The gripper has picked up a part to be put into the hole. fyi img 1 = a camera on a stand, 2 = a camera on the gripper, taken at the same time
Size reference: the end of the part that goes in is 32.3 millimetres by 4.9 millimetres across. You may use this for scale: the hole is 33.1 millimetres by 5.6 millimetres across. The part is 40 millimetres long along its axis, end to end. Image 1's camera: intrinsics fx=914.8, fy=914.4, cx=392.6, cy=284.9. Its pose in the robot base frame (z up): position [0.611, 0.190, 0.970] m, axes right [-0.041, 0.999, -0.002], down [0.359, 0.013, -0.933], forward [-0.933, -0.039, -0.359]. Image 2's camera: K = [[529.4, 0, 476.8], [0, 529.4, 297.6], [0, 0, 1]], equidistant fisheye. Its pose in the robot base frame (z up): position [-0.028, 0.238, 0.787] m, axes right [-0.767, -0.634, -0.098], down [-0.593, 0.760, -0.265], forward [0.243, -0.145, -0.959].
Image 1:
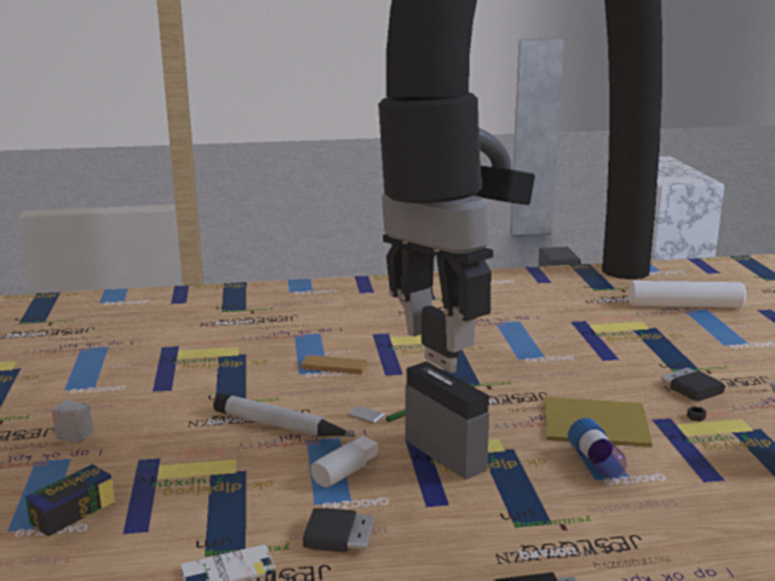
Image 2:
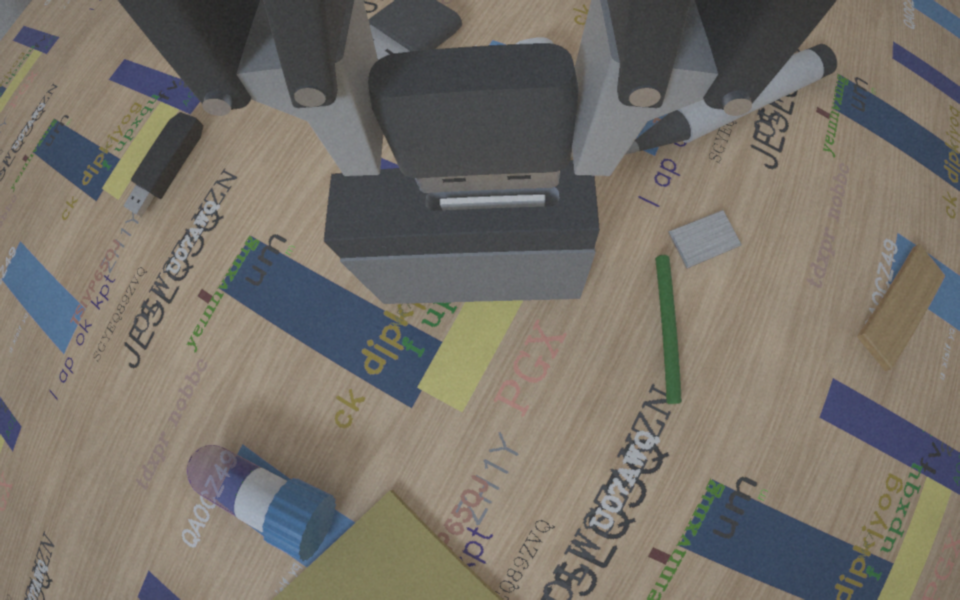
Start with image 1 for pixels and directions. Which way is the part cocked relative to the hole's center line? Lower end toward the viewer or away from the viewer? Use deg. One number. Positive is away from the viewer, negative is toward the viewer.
0
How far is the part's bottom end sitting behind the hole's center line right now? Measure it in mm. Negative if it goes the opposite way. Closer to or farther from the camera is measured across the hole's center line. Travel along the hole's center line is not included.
+0.1
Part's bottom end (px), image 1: [439, 364]
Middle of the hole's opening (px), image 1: [439, 376]
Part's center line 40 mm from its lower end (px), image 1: [440, 313]
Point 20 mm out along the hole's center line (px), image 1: [439, 351]
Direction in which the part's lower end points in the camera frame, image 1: [0.01, 0.93, 0.36]
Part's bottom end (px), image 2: [488, 181]
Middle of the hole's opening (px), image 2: [491, 197]
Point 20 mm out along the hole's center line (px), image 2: [484, 156]
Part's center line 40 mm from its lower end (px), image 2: [469, 68]
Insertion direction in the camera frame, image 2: [0.10, 0.27, 0.96]
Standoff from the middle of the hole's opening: 9.3 mm
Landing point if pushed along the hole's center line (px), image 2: [491, 198]
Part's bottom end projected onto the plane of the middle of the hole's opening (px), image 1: [439, 376]
